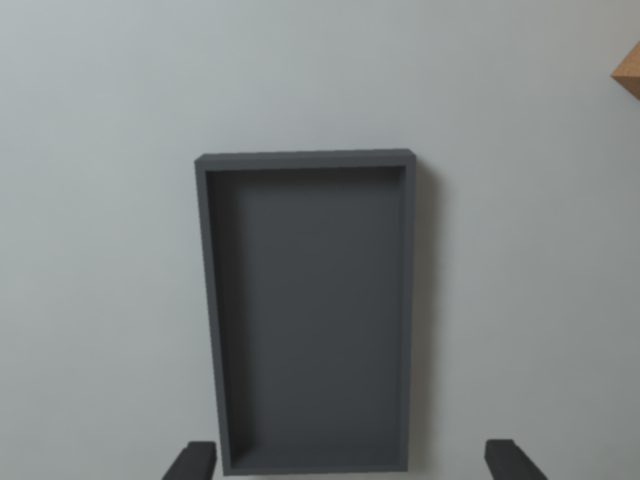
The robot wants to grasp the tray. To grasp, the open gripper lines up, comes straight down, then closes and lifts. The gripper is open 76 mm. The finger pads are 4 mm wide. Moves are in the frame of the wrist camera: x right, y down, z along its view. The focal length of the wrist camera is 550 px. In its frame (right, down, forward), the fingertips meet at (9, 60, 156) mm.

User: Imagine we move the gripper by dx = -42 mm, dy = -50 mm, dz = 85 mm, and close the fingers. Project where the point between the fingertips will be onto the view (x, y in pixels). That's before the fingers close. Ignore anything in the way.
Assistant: (244, 262)

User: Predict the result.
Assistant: It's held firmly, and lifts cleanly.

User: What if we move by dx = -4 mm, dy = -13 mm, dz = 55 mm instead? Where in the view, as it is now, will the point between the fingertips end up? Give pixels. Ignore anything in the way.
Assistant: (331, 360)

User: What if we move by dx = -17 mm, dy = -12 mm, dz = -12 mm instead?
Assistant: (287, 419)

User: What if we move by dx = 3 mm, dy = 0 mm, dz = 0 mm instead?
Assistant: (361, 449)

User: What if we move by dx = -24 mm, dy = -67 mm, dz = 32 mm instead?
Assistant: (274, 219)
